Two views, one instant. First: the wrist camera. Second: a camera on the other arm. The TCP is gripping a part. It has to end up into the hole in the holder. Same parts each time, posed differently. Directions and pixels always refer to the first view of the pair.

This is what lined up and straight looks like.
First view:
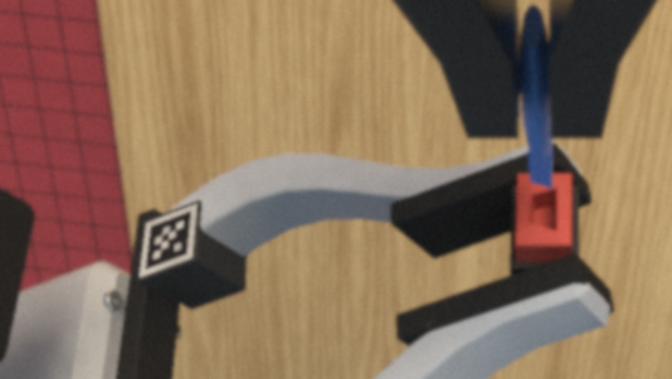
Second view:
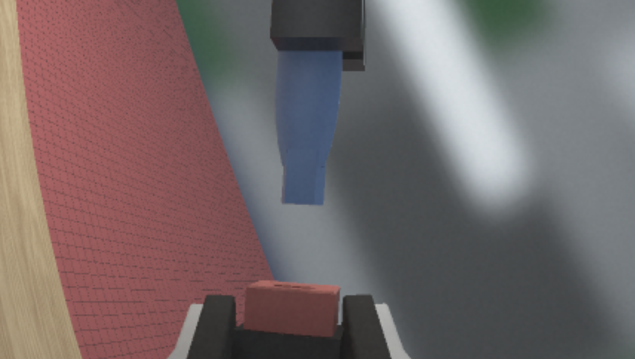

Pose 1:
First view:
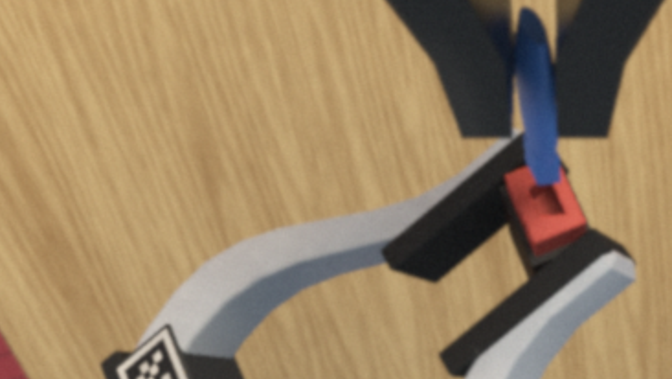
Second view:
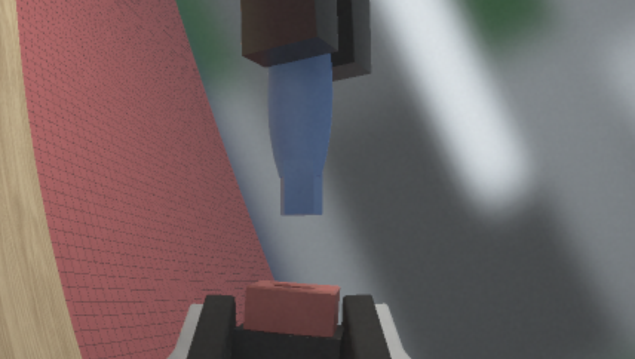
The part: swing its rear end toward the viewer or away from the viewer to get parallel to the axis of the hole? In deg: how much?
5° toward
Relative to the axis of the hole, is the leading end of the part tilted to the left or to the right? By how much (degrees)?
2° left
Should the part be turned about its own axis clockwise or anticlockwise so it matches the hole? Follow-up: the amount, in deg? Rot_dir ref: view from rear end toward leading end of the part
2° clockwise
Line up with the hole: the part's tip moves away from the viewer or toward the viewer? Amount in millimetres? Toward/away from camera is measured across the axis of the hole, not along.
0.1 mm away
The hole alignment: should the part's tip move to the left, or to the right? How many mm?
0.0 mm
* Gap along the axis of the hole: 13.7 mm

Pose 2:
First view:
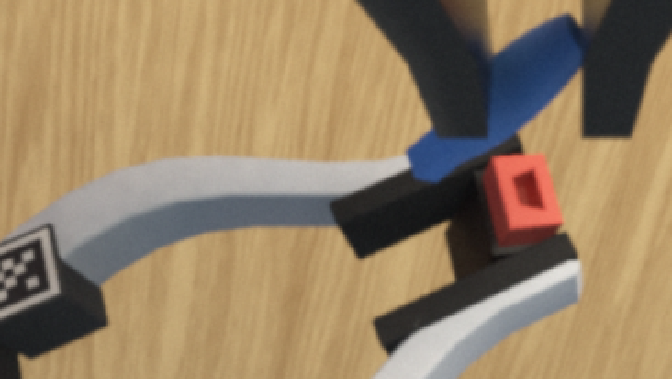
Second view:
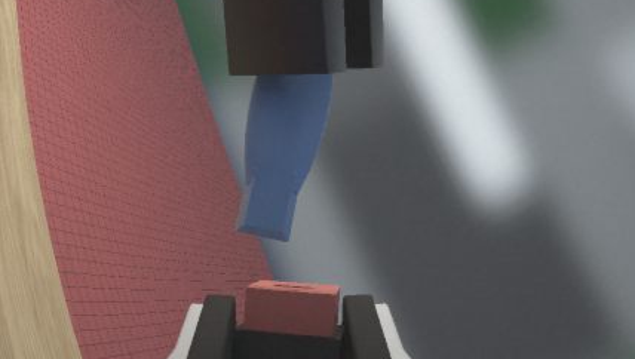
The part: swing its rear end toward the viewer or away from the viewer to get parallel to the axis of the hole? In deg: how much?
10° toward
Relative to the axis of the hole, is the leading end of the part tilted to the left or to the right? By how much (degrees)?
20° left
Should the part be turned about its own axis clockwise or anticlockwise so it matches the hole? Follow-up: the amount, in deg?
14° clockwise
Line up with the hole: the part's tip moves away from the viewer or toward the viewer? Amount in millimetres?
12.1 mm away
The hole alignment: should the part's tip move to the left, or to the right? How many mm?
20.7 mm right
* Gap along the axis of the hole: 10.2 mm

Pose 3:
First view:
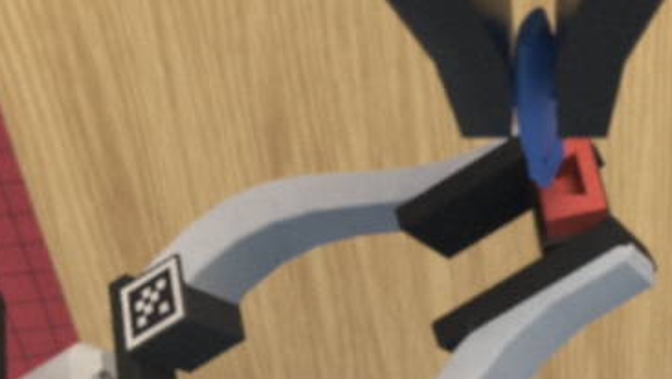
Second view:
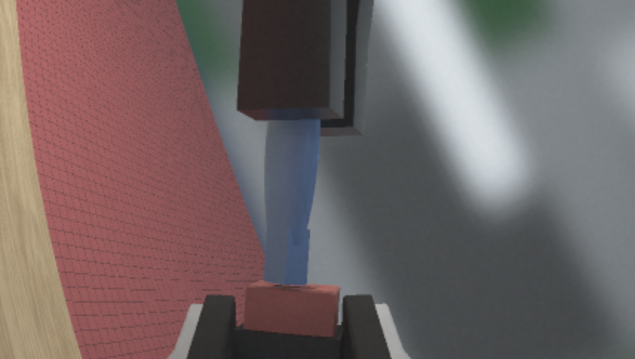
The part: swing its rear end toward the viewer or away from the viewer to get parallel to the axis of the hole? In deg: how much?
0°
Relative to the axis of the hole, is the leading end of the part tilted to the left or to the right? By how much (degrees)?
0°
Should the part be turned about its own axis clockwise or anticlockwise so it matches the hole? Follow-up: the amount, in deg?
36° anticlockwise
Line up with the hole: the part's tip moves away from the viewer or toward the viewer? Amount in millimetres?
1.4 mm toward
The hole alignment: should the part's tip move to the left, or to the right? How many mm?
3.9 mm right
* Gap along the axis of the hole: 0.8 mm
